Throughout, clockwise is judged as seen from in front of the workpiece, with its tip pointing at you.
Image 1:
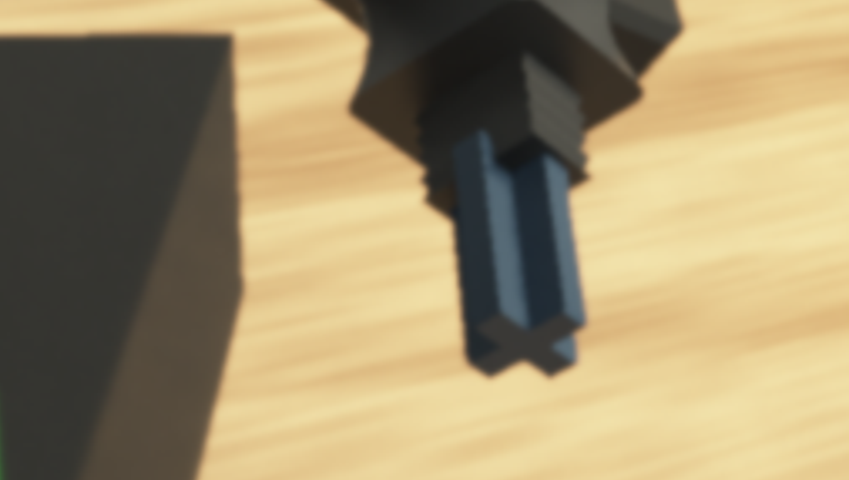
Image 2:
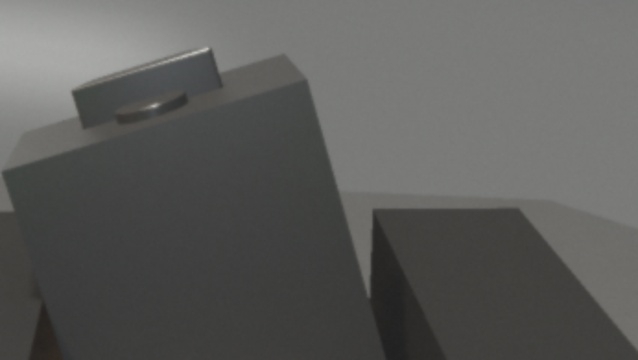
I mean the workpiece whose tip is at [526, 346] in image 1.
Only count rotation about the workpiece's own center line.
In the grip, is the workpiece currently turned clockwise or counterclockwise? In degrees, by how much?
16 degrees clockwise
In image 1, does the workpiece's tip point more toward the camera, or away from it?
Toward
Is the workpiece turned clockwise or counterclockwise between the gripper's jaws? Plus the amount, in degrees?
16 degrees clockwise
